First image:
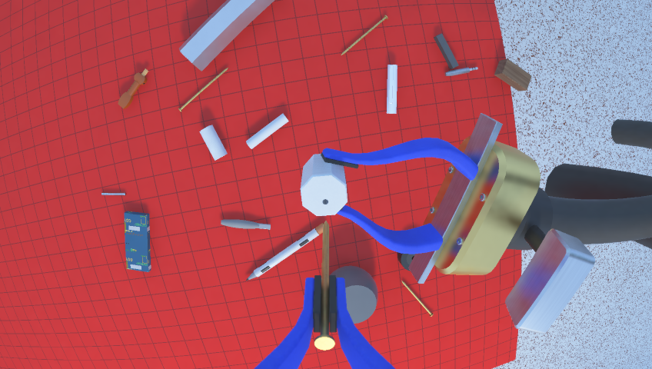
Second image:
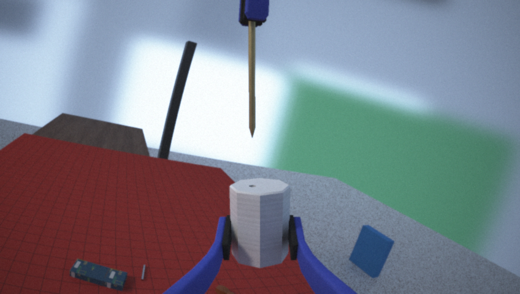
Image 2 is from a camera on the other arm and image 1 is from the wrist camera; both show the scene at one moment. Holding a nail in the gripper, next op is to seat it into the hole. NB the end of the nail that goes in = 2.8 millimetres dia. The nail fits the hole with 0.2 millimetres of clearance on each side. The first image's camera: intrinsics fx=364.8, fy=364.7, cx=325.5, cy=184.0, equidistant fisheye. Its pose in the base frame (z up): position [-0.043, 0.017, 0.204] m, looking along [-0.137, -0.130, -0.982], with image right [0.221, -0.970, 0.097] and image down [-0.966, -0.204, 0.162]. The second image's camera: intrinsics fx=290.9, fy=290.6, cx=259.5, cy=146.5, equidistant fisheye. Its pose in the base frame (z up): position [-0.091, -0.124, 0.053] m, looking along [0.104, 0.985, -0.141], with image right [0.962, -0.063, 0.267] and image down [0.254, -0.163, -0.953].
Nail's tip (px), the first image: (325, 221)
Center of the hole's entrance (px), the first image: (325, 201)
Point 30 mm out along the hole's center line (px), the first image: (325, 232)
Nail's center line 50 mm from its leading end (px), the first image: (325, 290)
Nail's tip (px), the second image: (252, 138)
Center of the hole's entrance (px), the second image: (252, 186)
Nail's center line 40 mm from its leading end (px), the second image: (251, 39)
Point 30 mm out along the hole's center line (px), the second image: (252, 113)
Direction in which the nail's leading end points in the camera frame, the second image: [0.00, 0.99, 0.12]
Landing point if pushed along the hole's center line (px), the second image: (252, 186)
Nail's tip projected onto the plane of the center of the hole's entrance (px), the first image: (325, 202)
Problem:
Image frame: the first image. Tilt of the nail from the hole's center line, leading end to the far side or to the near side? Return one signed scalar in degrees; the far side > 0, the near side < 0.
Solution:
0.0
